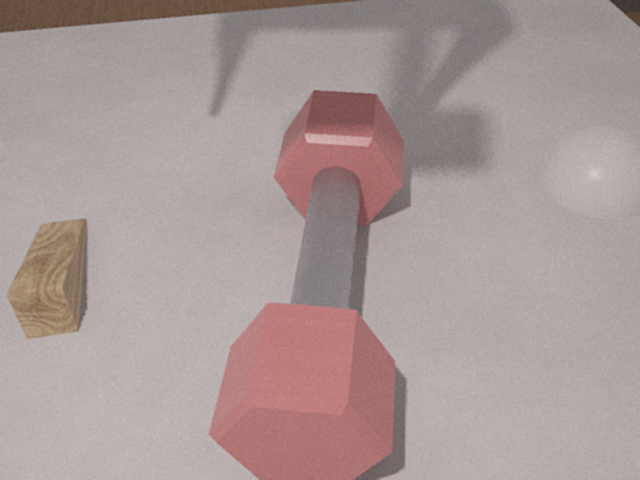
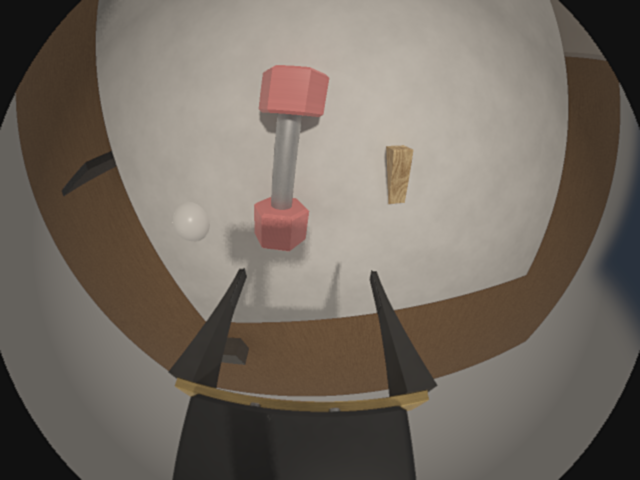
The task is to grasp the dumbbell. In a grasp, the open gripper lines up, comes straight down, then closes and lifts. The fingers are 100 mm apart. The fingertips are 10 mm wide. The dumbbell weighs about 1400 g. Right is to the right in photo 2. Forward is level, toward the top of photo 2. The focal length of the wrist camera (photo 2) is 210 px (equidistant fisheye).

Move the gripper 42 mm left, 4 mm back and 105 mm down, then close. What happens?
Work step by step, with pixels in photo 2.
Open fingertips: (240, 216) and (319, 216)
Their height above the table: 16 mm
Way in: clear.
The fingers overlap it by 40 mm from their tips.
Width at the pads: 66 mm
Once gripped, the pads press on it about 10° from head-on.
Weight: about 1400 g
Center of mass: (284, 161), 71 mm horizontally from the middle of where it's gripped
That's more twist than the pads can resist.
Answer: It swings in the fingers, since they grip too far from its center of mass.

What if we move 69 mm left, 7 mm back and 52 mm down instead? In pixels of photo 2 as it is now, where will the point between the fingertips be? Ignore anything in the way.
(244, 243)

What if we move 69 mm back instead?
(309, 323)

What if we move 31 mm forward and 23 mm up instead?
(302, 262)

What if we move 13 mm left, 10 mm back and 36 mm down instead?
(295, 255)
